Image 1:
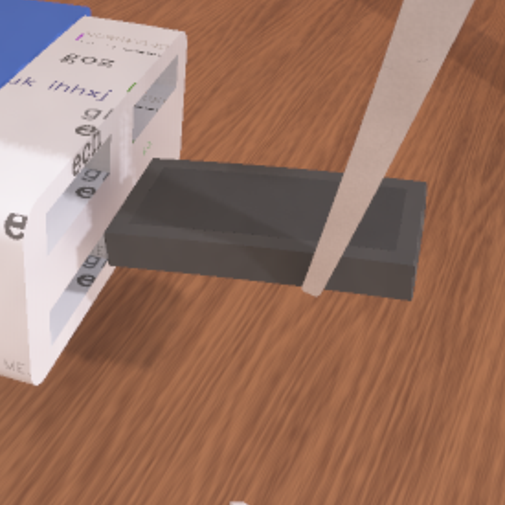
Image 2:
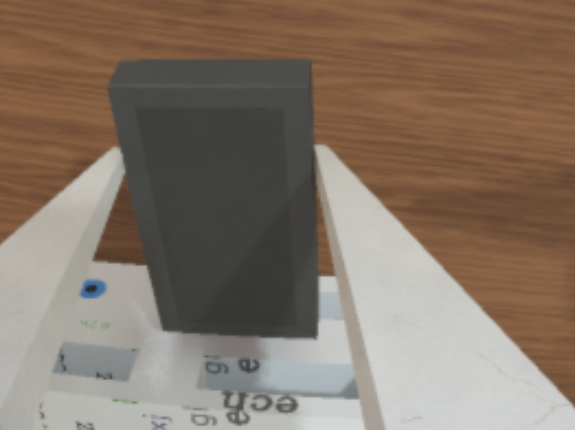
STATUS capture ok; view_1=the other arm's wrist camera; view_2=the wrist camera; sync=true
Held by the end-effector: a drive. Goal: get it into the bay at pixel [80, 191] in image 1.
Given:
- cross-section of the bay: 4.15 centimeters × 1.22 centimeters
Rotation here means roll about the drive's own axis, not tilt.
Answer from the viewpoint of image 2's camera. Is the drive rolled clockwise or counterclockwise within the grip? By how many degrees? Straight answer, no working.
clockwise, 7.4°
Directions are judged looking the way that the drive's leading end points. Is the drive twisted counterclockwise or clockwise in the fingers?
clockwise
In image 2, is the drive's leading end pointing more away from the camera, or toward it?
away
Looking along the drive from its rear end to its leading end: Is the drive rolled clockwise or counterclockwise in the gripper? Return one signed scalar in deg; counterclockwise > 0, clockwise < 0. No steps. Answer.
-7.4
